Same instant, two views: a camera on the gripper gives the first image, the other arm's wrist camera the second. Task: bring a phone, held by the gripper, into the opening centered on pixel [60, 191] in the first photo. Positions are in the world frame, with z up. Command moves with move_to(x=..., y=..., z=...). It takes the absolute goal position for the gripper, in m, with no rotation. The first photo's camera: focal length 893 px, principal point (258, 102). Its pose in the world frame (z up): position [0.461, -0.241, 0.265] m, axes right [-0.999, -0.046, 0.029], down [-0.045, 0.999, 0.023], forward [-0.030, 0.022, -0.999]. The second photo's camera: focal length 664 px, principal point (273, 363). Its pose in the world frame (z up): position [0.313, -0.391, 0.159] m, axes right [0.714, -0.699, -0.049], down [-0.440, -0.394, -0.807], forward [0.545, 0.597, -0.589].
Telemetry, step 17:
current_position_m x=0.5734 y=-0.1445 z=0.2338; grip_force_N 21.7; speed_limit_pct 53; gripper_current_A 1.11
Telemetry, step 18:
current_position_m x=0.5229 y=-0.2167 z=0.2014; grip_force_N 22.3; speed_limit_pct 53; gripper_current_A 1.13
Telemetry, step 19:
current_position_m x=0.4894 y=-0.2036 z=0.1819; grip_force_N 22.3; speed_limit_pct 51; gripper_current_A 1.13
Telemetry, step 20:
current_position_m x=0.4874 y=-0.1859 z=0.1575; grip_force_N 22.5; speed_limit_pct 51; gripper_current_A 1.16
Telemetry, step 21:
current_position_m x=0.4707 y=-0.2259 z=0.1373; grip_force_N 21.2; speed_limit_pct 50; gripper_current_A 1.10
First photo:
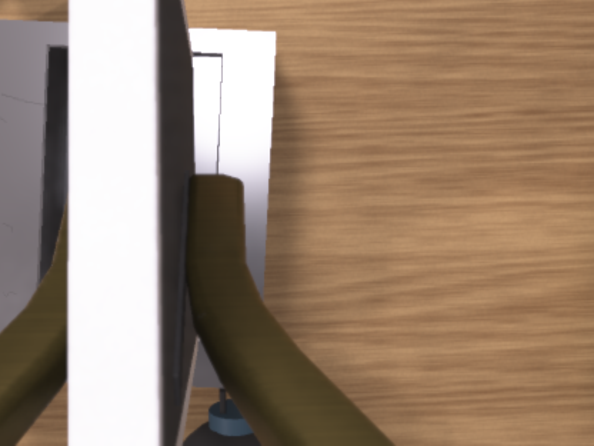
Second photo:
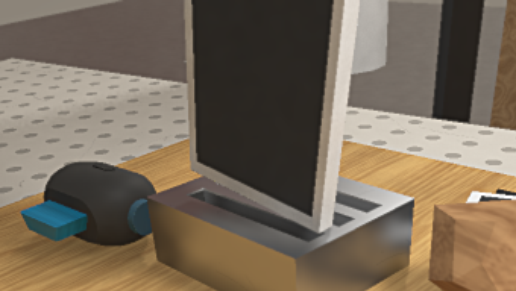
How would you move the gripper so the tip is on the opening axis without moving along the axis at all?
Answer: move_to(x=0.4985, y=-0.2261, z=0.1373)

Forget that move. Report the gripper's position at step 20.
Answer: x=0.4874 y=-0.1859 z=0.1575

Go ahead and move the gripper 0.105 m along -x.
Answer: move_to(x=0.3657, y=-0.2259, z=0.1373)
